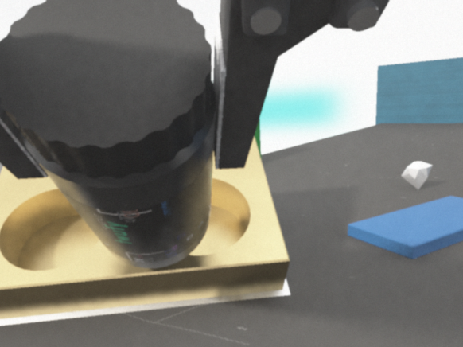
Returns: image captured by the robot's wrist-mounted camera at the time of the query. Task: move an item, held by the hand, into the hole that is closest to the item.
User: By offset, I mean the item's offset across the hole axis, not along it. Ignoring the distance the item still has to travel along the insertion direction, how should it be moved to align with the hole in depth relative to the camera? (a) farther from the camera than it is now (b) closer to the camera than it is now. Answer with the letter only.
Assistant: a
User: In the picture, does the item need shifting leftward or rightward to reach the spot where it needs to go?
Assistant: It needs shifting rightward.
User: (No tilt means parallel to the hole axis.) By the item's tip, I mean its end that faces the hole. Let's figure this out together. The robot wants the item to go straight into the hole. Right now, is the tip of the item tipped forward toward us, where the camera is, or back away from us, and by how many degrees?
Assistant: Back away from us, 18 degrees.
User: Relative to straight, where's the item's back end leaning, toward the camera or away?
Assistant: It's leaning toward the camera.
